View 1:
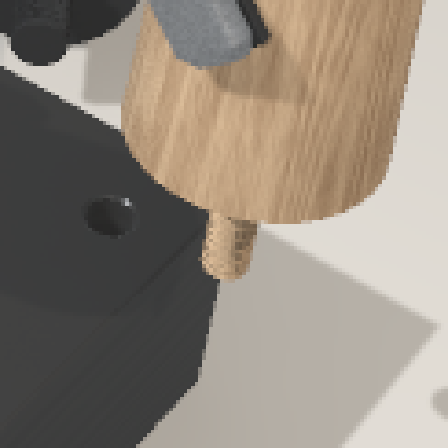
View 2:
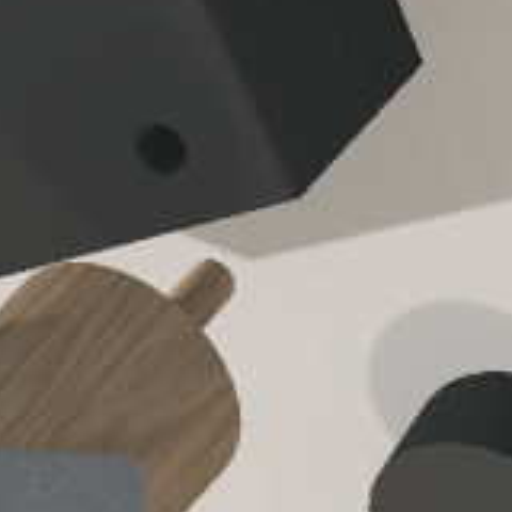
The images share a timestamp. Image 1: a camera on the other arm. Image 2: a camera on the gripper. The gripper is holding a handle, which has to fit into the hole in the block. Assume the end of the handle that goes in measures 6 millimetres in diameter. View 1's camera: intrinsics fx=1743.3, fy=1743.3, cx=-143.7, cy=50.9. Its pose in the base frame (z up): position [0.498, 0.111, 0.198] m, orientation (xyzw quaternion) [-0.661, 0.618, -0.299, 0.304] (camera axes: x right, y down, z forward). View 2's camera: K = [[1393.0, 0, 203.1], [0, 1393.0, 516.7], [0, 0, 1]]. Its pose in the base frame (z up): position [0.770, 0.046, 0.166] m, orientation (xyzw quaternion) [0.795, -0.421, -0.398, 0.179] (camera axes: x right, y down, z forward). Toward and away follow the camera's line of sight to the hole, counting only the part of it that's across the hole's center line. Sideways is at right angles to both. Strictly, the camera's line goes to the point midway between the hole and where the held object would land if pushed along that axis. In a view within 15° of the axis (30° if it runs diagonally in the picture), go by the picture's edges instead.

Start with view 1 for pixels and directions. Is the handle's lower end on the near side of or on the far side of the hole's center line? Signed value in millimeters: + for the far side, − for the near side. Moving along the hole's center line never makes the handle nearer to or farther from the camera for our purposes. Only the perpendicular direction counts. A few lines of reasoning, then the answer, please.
View 1: tip at [224, 264], hole at [110, 215]
View 2: tip at [215, 279], hole at [161, 151]
Let g be the gap along the axis, d the offset away from view 1's camera, and s the offset to the right in view 1
s ≈ 15.1 mm
In view 1 it looks -3.7 mm out along the axis: 0.72 g + 0.7 d - 0.03 s = -3.7
In view 2 it looks 5.2 mm out along the axis: 0.67 g - 0.74 d - 0.09 s = 5.2
Solving: g = 2.2 mm, d = -6.9 mm
Final answer: -6.9
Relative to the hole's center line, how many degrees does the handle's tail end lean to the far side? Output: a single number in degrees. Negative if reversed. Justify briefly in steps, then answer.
If it were straight, the handle would be seen about 45° from end-on
It's seen about 45° from end-on
Its tail end leans 45 - 45 = 0°
Final answer: 0
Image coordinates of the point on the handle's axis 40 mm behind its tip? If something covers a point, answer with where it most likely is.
[280, 12]
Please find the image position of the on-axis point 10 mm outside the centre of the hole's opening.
[119, 159]
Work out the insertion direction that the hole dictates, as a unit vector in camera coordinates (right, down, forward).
[-0.02, 0.77, 0.64]
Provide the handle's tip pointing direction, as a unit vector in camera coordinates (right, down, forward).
[-0.02, 0.77, 0.64]
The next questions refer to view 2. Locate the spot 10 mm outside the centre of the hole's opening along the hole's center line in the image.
[118, 191]
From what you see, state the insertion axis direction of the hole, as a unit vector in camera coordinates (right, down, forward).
[0.48, -0.62, 0.62]
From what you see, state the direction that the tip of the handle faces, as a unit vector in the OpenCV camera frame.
[0.48, -0.62, 0.62]
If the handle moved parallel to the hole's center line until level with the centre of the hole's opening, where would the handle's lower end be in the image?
[224, 270]
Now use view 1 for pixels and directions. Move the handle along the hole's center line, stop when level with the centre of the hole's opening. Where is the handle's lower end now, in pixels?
[221, 276]
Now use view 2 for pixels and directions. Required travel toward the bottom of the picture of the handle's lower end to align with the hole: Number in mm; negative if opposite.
-15.4
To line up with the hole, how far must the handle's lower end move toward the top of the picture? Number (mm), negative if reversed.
15.4
